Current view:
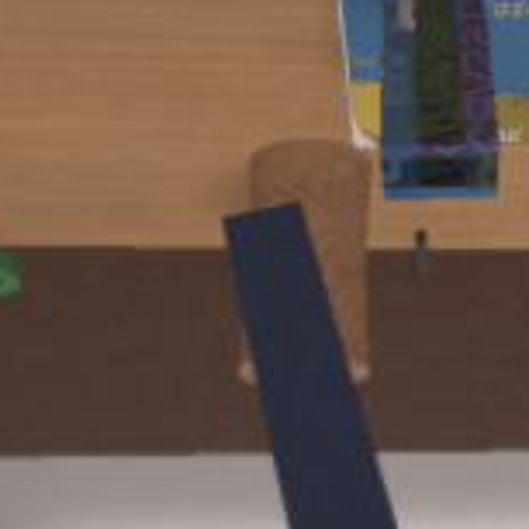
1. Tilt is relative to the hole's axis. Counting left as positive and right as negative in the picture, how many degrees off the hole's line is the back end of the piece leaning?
-17°

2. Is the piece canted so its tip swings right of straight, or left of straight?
Left

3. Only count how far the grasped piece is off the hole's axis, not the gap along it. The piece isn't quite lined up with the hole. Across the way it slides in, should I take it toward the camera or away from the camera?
toward

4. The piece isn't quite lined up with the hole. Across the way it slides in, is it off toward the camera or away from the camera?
away

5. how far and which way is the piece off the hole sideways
26.7 mm left
